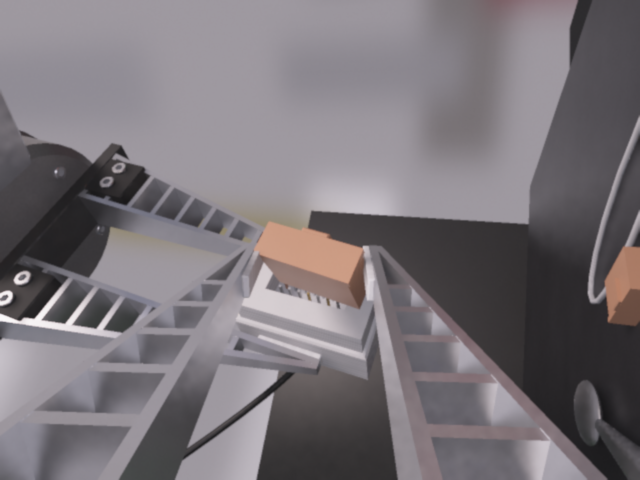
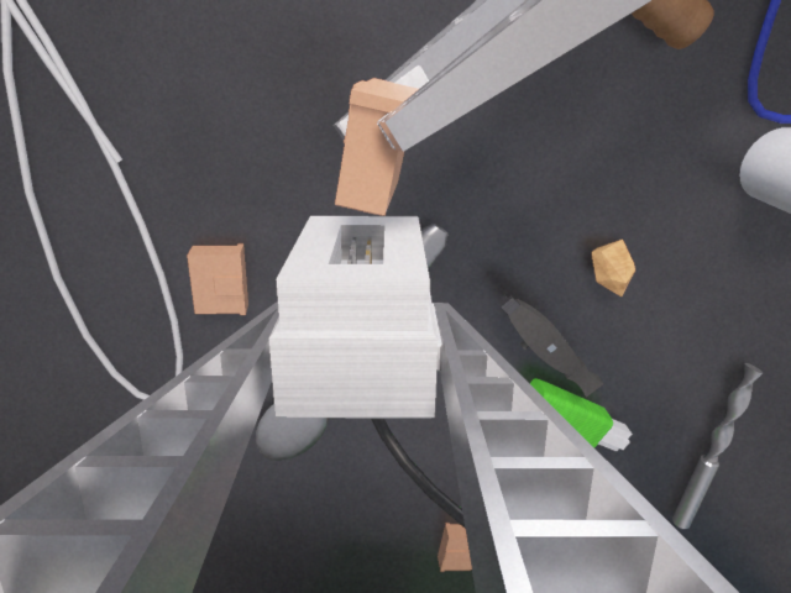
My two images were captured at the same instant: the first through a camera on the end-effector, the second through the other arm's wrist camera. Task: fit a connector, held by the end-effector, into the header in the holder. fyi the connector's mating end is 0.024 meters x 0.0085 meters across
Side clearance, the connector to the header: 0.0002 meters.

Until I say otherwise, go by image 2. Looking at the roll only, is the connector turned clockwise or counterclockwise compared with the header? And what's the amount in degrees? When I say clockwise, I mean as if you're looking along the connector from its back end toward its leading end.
6 degrees clockwise
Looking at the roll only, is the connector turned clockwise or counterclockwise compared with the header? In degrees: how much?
6 degrees clockwise
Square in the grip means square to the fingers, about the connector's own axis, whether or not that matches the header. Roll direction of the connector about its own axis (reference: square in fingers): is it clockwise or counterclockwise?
clockwise
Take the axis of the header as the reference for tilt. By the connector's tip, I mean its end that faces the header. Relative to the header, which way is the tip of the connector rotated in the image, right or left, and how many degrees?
Left, 11 degrees
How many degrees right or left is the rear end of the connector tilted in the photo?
11° right.
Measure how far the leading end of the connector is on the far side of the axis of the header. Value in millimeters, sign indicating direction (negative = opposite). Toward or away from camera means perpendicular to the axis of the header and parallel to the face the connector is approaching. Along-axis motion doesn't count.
6.2
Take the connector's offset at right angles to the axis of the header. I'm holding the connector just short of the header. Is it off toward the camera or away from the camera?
It's off away from the camera.
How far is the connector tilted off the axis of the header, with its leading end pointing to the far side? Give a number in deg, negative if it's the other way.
5
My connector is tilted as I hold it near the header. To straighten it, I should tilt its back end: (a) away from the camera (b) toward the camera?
a
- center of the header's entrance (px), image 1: (309, 286)
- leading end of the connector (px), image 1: (324, 281)
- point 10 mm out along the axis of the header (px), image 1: (304, 266)
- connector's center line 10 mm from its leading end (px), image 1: (315, 266)
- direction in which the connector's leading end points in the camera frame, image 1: [0.24, 0.47, 0.85]
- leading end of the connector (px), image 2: (369, 193)
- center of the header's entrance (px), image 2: (359, 242)
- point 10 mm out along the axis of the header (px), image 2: (358, 187)
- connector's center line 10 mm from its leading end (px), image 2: (379, 139)
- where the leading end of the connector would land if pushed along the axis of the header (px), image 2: (369, 233)
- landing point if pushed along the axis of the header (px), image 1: (327, 296)
